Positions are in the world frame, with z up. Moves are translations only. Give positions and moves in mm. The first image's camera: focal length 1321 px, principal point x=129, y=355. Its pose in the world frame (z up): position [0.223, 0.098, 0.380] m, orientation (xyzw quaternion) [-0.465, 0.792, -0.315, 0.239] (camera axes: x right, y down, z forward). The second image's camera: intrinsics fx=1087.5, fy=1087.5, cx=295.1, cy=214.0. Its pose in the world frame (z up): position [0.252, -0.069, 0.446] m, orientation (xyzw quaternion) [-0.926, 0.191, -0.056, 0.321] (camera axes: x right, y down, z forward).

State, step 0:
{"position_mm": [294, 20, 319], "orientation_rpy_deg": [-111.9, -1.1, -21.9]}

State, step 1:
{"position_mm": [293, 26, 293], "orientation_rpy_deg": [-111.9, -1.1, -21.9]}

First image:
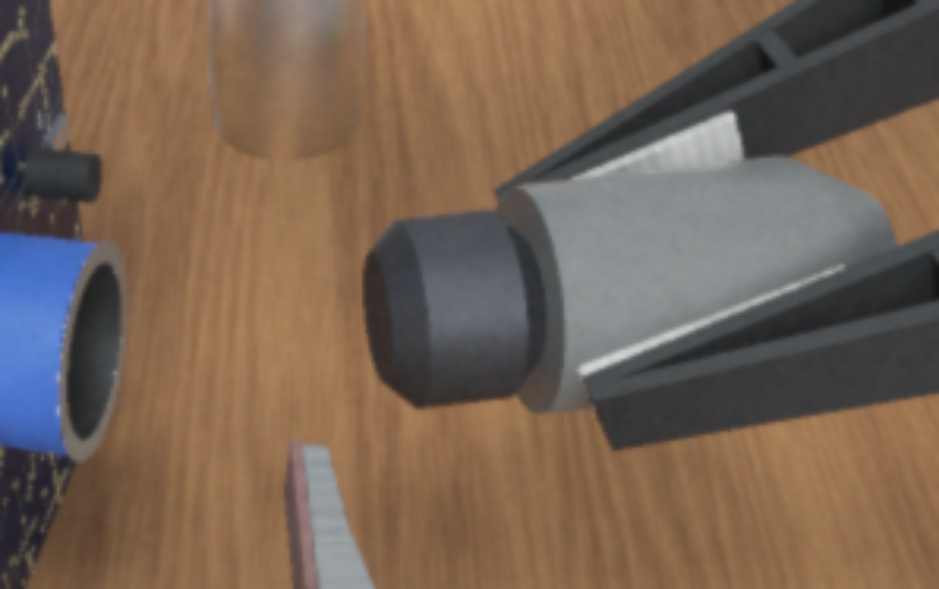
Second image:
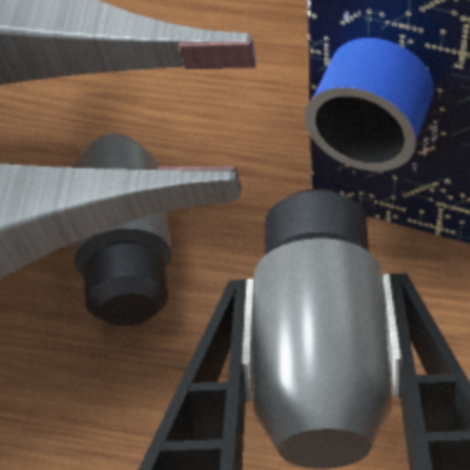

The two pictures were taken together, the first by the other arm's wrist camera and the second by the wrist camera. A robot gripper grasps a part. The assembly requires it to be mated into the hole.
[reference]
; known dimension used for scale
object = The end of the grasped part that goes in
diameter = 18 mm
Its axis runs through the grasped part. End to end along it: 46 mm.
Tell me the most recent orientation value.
[-111.9, -1.1, -21.9]

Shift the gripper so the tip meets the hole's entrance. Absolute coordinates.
[312, 47, 284]

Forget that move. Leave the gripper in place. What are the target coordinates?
[293, 26, 293]
